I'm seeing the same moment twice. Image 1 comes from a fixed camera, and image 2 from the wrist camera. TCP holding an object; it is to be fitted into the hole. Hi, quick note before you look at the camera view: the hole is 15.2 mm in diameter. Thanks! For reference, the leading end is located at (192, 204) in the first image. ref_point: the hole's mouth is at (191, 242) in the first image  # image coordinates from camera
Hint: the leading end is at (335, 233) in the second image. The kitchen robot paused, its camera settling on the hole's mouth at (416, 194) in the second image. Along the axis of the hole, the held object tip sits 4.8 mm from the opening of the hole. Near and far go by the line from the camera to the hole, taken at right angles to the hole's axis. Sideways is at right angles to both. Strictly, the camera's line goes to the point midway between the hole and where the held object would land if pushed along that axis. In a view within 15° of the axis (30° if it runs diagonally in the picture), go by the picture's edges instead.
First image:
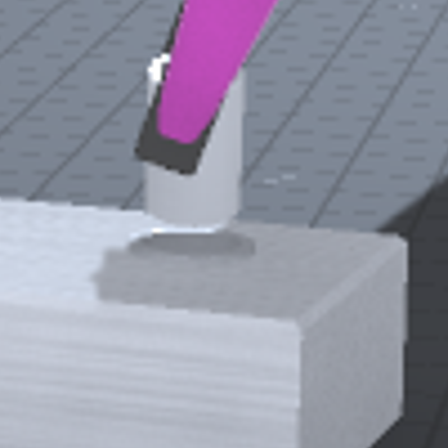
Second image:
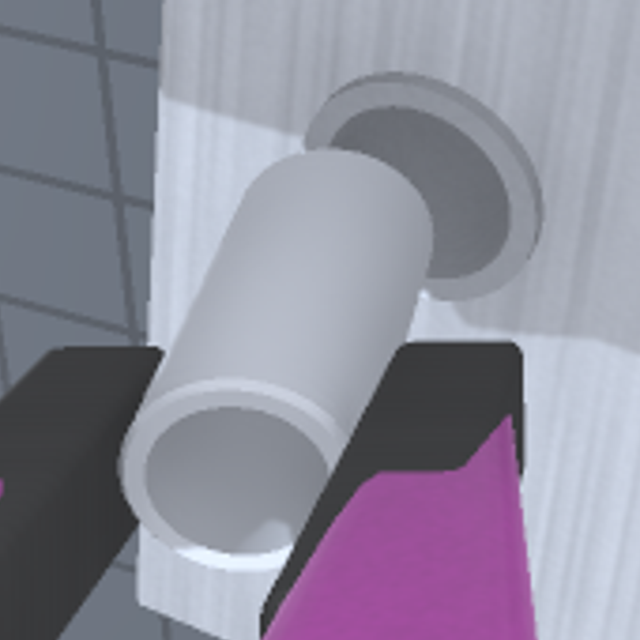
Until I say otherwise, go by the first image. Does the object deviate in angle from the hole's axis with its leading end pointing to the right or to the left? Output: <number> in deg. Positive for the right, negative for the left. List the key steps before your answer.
Leading end at (192, 204)
10 mm back along its center line: (194, 145)
If it were straight, that would be at (193, 139)
The difference has a component of 0.3 px to the right
At about 6.72 px/mm, that's 0.3 / 6.72 = 0.0 mm
Its tail end leans asin(0.0 / 10) = 0° that way
=> 0
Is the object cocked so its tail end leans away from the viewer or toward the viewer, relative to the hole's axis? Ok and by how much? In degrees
toward, 16°
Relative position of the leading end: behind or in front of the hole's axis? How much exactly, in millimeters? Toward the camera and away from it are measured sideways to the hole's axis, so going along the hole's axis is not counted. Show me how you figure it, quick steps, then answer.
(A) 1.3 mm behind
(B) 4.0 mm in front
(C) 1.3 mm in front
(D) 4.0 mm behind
The first image: leading end at (192, 204), hole at (191, 242)
The second image: leading end at (335, 233), hole at (416, 194)
Let g be the gap along the axis, d the offset away from the first image's camera, and s the offset to the right in the first image
s ≈ -0.1 mm
In the first image it looks 5.6 mm out along the axis: 0.97 g + 0.22 d = 5.6
In the second image it looks -3.0 mm across the axis (right is positive): -0.77 d - 0.64 s = -3.0
Solving: g = 4.9 mm, d = 4.0 mm
=> D
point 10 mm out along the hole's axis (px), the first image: (193, 176)
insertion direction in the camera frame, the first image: [-0.02, 0.98, 0.19]
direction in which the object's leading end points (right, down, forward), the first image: [0.00, 0.89, 0.45]
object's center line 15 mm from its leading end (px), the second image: (274, 388)
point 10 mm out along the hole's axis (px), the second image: (347, 286)
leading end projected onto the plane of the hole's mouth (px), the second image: (368, 190)
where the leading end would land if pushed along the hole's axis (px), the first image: (191, 235)
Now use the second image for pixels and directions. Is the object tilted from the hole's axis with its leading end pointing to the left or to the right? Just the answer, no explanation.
left
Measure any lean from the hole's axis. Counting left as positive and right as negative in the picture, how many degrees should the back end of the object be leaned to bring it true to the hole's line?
12°
